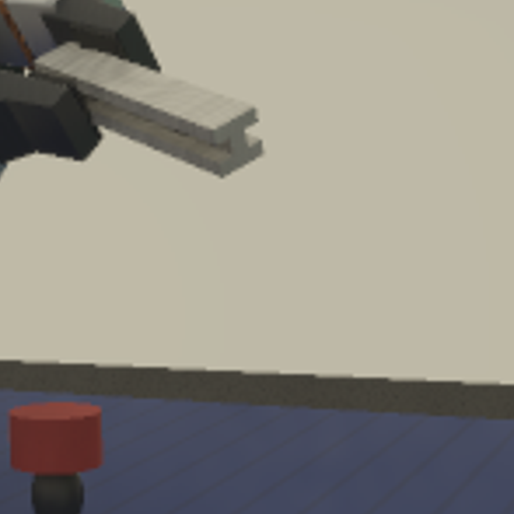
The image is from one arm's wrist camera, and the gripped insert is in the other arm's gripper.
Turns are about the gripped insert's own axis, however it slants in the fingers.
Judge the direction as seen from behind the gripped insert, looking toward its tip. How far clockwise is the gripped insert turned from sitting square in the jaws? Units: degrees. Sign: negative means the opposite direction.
-18

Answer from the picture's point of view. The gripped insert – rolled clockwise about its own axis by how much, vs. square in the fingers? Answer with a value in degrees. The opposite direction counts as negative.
18
